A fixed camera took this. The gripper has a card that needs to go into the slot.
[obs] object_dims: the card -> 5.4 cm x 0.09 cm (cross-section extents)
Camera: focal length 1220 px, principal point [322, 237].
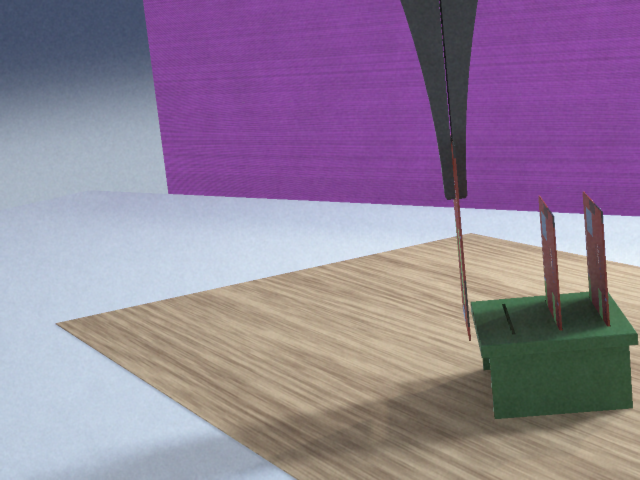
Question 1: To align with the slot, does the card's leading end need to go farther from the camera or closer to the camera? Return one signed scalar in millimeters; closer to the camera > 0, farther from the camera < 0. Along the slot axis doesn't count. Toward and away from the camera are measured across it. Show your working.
Tip at [466, 324], slot at [508, 318]
Gap along the axis ≈ 1.3 mm
Pushed straight in, it lands at [467, 327]
Its miss has a component of 6.0 px closer to the camera
Scale that way ≈ 0.58 px/mm
Offset = 6.0 / 0.58 = 10.3 mm
Answer: -10.3

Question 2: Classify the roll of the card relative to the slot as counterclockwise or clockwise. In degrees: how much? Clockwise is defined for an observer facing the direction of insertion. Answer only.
0°

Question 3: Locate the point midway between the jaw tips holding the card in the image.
[455, 197]

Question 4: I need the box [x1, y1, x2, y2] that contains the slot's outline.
[501, 304, 515, 334]

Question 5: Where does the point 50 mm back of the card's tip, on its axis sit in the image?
[457, 217]

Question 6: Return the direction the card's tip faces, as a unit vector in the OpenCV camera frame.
[0.10, 0.98, 0.19]

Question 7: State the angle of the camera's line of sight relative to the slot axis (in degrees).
75°

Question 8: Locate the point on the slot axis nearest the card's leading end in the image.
[508, 315]

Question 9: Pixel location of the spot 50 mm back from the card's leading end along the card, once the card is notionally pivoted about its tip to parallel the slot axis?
[457, 217]
